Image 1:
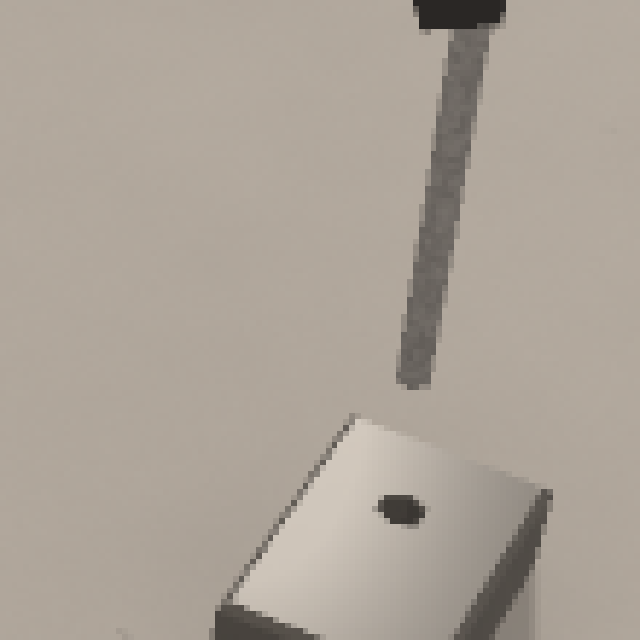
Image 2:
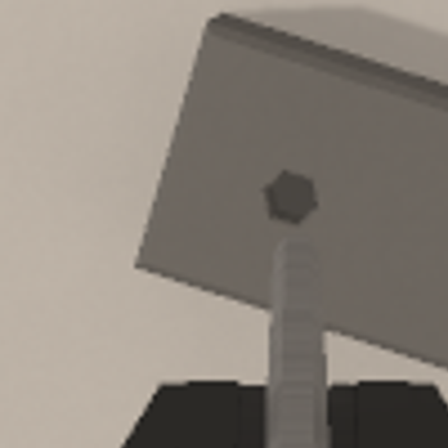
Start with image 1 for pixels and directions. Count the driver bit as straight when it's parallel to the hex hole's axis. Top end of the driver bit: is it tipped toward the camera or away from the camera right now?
toward

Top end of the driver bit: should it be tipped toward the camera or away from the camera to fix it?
away

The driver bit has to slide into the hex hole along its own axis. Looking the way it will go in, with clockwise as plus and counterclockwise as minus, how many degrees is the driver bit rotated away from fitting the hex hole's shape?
-17°

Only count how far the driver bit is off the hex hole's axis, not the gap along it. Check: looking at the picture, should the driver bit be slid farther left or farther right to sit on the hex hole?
Farther right

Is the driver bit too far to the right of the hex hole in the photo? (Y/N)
N

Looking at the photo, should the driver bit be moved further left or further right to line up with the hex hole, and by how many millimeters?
Further right, 1.2 mm

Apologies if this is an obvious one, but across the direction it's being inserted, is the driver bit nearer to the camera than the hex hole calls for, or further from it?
nearer

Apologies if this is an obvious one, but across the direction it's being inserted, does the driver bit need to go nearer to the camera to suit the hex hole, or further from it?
further

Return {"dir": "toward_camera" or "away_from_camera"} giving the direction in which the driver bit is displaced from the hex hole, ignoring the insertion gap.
{"dir": "toward_camera"}
